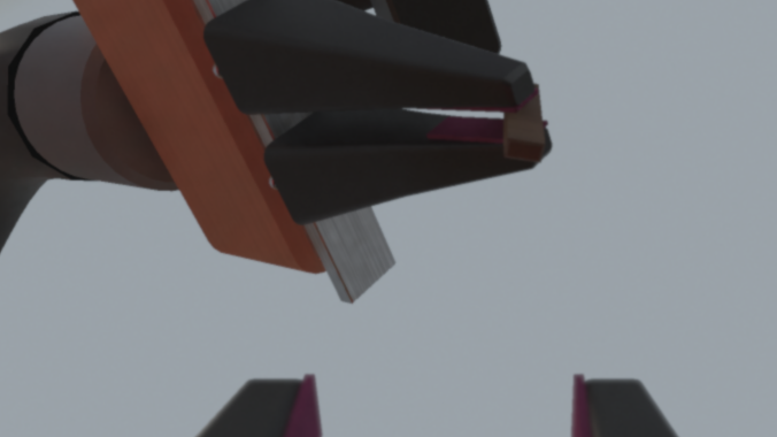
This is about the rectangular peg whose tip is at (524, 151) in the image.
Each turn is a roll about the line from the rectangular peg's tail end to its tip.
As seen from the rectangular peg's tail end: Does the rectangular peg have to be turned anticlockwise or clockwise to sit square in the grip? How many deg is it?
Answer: clockwise, 27.0 degrees
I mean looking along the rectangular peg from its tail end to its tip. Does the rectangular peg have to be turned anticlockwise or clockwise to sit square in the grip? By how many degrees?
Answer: clockwise, 27.0 degrees
